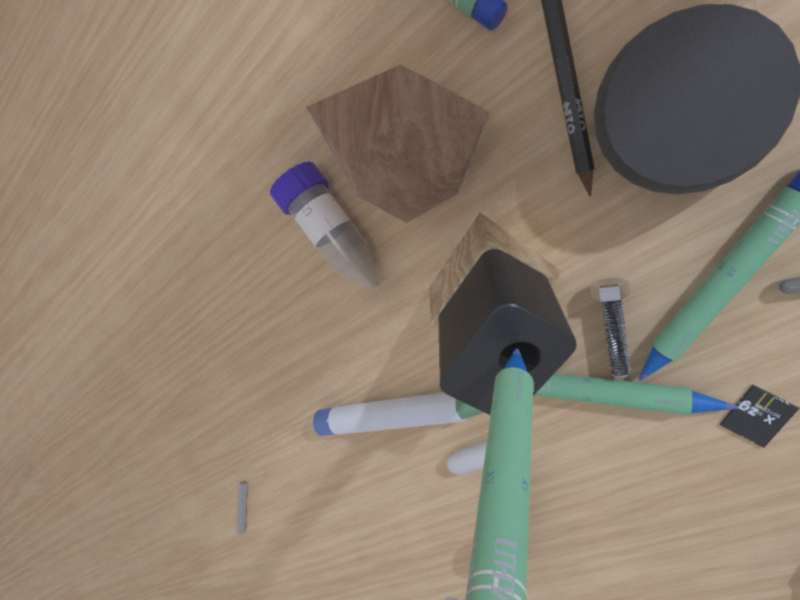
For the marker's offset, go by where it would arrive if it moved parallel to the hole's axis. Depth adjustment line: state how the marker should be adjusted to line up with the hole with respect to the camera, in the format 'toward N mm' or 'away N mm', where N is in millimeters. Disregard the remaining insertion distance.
away 7.0 mm

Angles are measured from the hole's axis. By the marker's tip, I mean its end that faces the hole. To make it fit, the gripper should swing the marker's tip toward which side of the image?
Left
